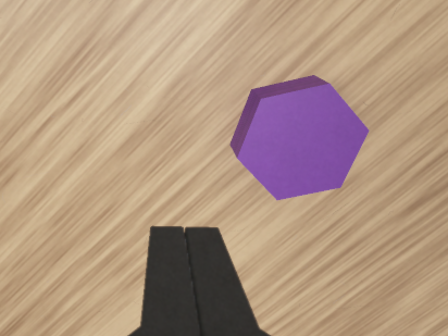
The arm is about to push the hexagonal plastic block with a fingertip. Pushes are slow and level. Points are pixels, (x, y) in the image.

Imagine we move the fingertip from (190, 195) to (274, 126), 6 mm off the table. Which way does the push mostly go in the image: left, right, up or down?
right

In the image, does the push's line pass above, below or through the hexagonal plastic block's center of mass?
Above it

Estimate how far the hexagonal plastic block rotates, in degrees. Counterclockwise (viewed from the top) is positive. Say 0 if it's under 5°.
-27
